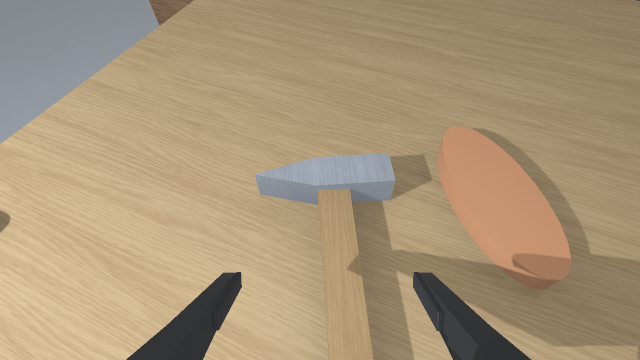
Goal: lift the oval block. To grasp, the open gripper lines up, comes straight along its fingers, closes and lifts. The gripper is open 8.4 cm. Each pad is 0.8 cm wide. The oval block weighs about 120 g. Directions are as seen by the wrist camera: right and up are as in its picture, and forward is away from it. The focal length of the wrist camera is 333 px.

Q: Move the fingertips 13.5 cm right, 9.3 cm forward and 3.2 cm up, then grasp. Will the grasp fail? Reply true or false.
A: false

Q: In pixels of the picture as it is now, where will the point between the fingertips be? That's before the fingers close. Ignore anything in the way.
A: (499, 201)
